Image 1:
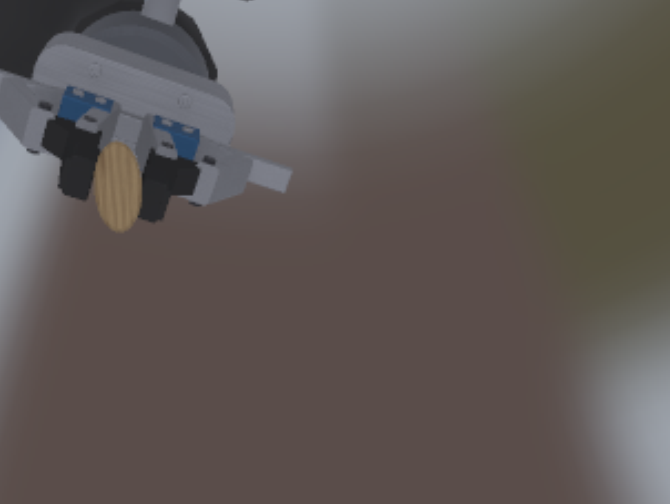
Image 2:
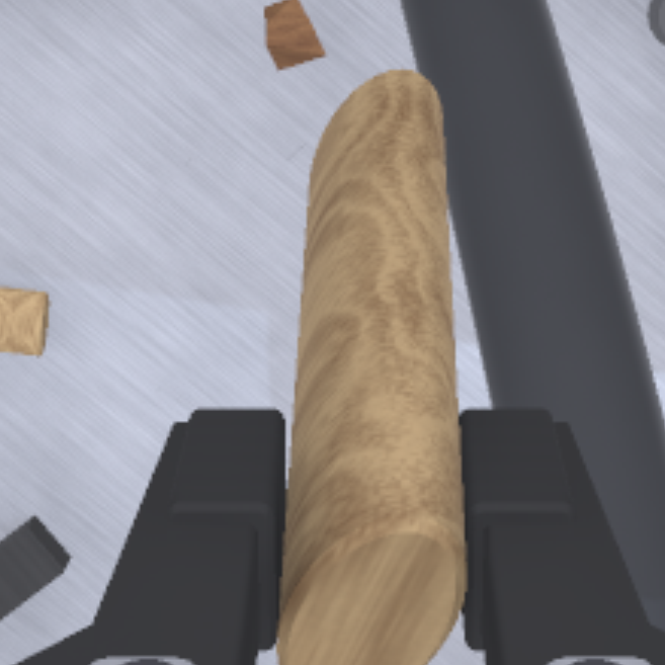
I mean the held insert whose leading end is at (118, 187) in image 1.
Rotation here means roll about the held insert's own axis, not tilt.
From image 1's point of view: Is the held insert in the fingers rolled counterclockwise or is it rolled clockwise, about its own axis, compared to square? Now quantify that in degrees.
Counterclockwise, 19°
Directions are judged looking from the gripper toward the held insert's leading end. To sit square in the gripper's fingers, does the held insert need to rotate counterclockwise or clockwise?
Counterclockwise
